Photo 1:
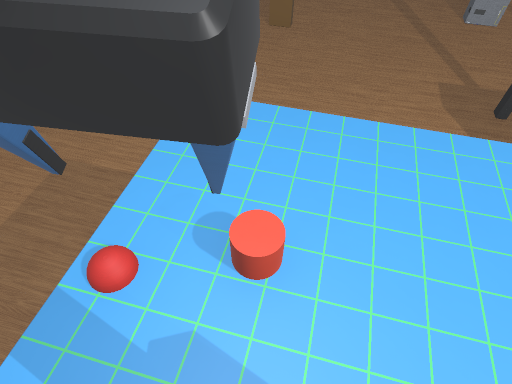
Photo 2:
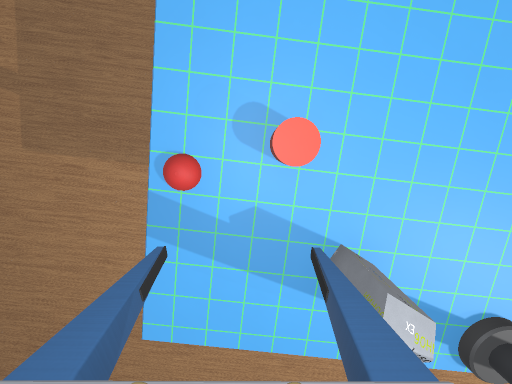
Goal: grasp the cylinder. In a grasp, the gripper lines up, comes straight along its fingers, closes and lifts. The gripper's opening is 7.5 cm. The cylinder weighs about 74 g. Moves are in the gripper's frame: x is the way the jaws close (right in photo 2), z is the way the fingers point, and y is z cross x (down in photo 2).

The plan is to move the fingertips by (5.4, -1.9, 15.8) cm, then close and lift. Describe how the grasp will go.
It's held firmly, and lifts cleanly.
